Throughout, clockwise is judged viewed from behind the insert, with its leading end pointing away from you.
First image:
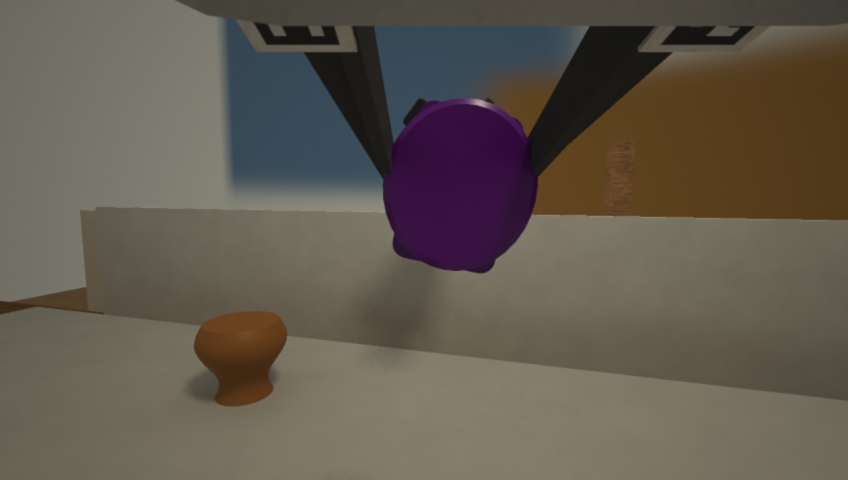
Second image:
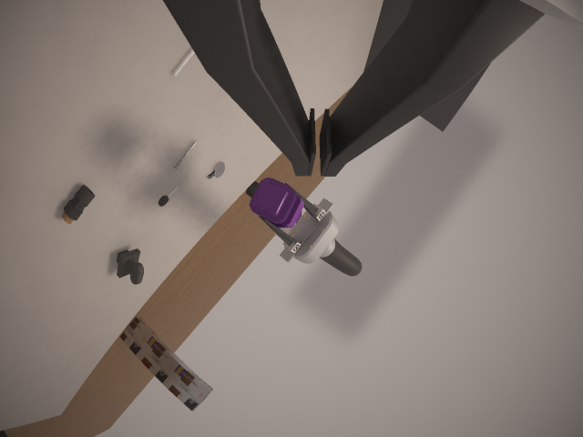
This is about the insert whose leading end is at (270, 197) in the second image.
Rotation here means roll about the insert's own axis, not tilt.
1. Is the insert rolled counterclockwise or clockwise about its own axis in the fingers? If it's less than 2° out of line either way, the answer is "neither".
clockwise
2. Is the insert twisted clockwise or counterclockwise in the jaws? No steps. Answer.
clockwise
